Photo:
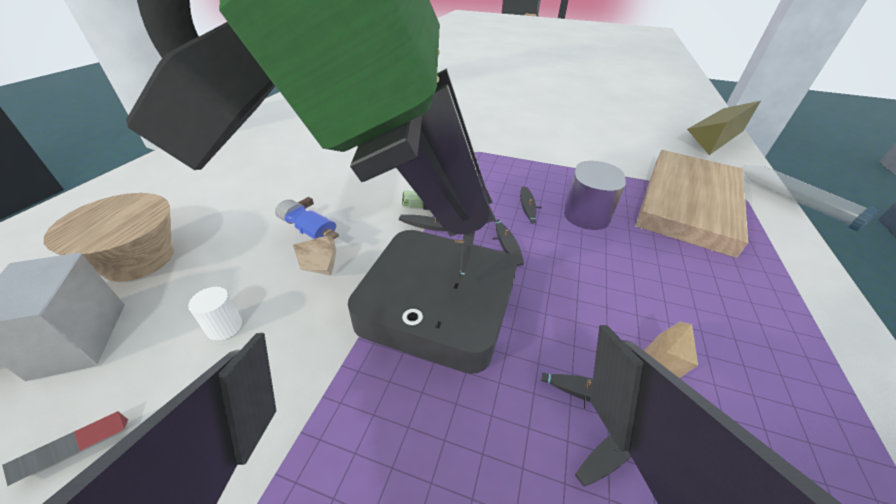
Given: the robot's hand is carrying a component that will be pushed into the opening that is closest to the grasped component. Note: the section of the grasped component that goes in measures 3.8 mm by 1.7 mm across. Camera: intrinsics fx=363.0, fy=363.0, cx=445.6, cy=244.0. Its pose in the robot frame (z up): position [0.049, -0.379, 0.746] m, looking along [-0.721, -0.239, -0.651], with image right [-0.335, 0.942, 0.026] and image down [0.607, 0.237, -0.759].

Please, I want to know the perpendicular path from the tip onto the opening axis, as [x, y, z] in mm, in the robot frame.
[0.3, -2.3, 0.0]
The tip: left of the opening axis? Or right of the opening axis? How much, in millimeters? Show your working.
Tip at (461, 277), opening at (456, 285)
Gap along the axis ≈ 6.6 mm
Pushed straight in, it lands at (460, 286)
Its miss has a component of 4.5 px right
Scale that way ≈ 1.95 px/mm
Offset = 4.5 / 1.95 = 2.3 mm
Answer: right, 2.3 mm
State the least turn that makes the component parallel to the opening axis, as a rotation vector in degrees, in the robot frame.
[0, 19, 0]
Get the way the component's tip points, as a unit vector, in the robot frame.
[0.33, 0.00, -0.95]
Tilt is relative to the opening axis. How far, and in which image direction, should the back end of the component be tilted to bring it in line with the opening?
5° to the left
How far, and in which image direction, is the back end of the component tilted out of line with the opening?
5° to the right
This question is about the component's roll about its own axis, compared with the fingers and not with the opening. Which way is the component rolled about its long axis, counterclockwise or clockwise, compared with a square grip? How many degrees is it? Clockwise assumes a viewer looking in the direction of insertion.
Hard to tell from this view: somewhere between 37° clockwise and 6° counterclockwise. I'd look again from closer, or from another side.
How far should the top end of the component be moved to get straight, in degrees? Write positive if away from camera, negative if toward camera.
-18°
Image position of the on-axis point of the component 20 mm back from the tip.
(467, 241)
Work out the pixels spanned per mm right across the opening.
1.9
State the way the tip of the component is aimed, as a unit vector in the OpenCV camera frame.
[-0.13, 0.92, 0.38]
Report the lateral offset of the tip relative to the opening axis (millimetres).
2.3 mm
